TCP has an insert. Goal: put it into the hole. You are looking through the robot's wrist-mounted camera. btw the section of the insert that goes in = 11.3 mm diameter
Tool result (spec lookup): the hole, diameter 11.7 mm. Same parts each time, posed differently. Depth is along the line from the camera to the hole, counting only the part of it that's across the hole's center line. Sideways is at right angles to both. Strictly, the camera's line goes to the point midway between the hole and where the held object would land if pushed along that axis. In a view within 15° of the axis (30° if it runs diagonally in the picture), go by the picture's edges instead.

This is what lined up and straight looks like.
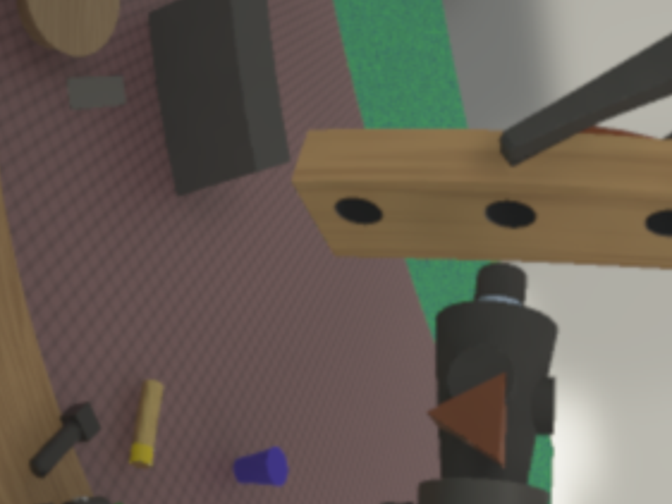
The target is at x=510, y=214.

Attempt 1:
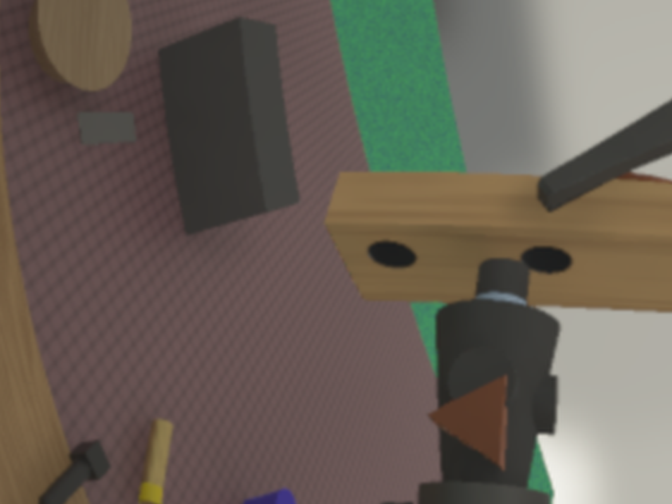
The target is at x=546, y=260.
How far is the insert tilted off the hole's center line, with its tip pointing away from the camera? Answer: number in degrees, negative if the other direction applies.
-6.8
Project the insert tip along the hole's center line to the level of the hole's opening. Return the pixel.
x=508, y=240

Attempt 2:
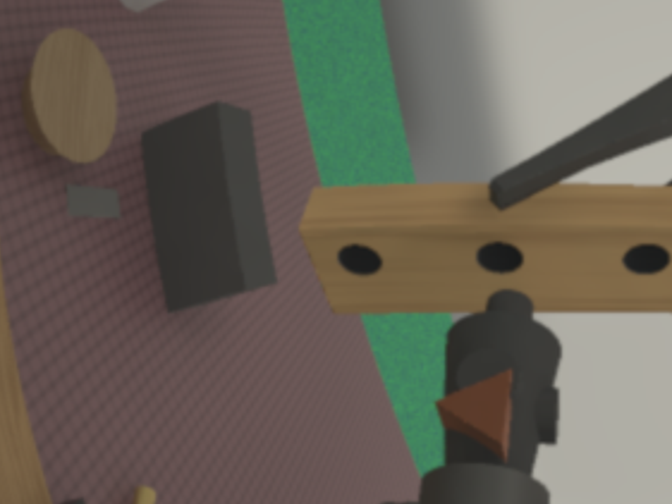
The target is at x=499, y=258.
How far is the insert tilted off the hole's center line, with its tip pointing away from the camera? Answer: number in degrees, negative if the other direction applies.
0.8
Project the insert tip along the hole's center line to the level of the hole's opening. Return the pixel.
x=515, y=253

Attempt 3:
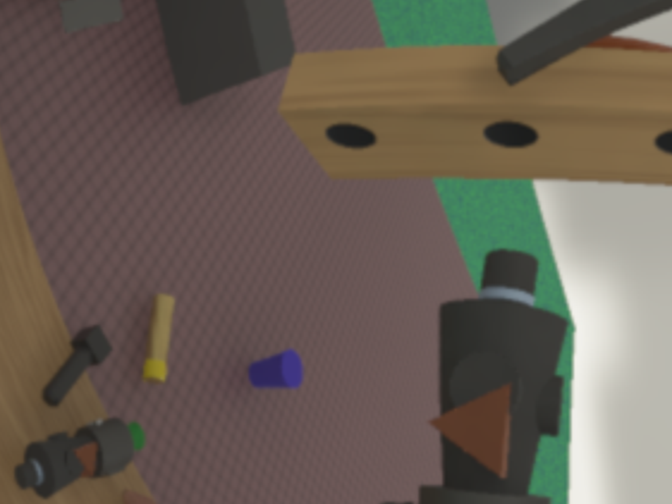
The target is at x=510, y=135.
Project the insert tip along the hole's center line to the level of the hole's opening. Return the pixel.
x=525, y=141

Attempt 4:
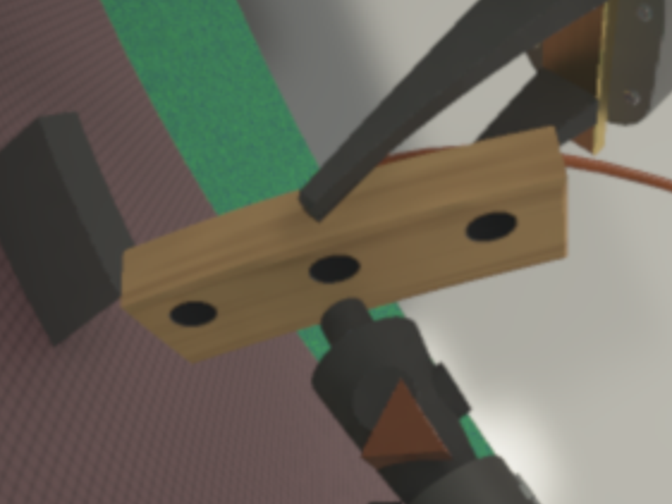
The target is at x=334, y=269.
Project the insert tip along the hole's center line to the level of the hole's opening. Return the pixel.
x=336, y=274

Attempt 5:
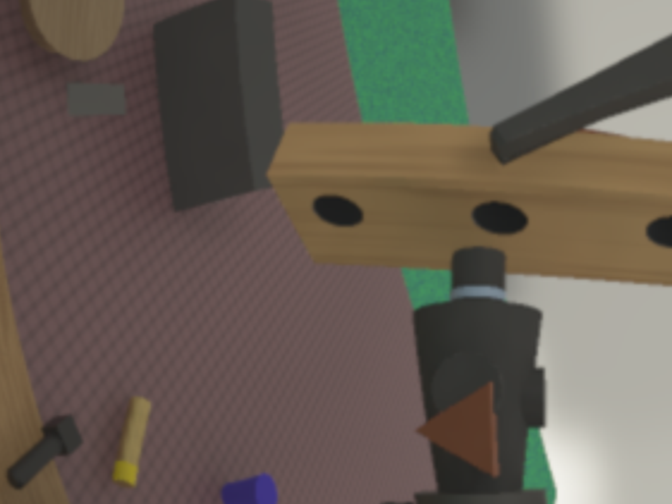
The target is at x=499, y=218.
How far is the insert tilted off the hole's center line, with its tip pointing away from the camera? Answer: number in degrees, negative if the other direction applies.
-14.6
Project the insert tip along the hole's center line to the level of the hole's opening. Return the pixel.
x=486, y=218

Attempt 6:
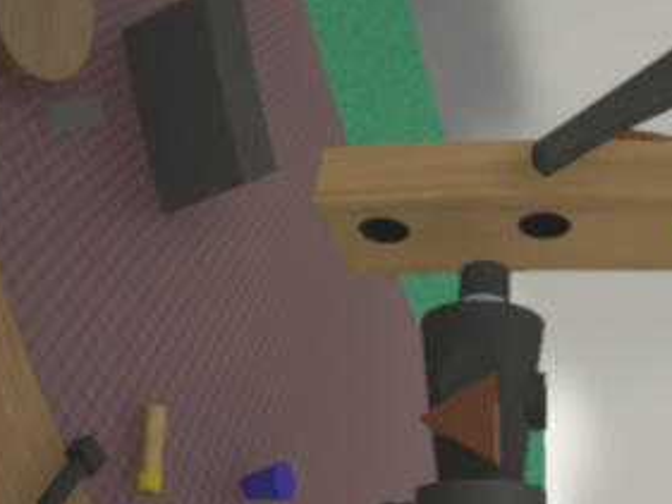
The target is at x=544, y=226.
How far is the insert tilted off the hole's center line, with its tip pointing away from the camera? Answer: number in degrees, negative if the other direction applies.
0.0
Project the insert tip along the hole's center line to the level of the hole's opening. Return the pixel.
x=488, y=228

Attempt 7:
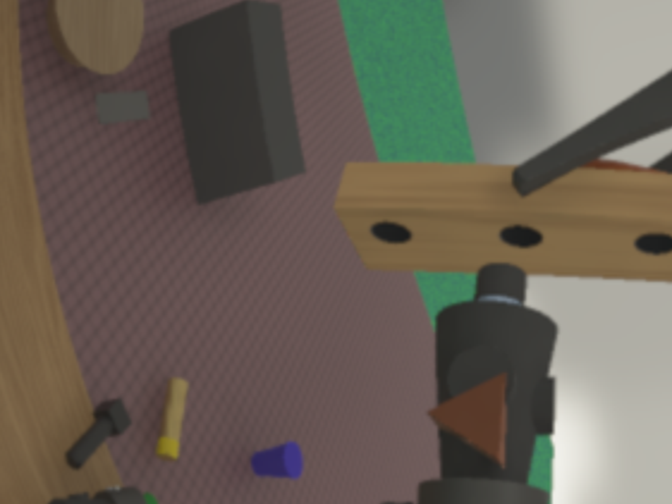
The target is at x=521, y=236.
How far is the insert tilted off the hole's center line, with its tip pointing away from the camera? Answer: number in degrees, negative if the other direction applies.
0.0
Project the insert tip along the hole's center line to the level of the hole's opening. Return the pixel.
x=516, y=176
